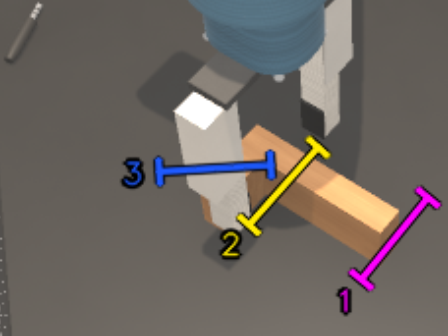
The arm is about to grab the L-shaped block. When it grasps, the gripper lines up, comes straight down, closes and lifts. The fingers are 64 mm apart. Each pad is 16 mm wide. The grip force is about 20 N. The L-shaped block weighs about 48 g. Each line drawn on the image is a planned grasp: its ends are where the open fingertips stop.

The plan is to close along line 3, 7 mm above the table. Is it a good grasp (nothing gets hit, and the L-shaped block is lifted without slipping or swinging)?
No.
